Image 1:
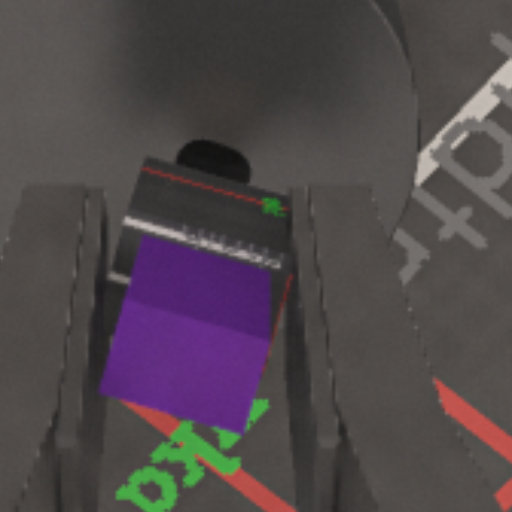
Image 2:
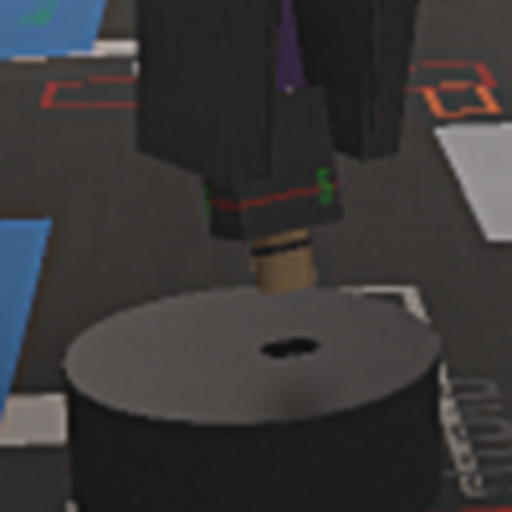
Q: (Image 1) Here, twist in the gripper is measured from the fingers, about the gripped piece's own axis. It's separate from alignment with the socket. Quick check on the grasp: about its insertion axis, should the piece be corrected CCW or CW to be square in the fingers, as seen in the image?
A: CCW

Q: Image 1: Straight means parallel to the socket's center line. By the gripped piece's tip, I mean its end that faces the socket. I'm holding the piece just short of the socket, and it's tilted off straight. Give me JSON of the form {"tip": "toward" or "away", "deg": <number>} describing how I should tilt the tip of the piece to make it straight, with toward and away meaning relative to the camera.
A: {"tip": "toward", "deg": 12}

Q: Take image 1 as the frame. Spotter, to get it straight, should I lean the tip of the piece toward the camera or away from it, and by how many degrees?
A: Toward the camera, 12°

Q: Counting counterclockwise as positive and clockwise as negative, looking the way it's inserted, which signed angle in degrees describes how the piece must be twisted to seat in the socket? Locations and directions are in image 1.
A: -4°
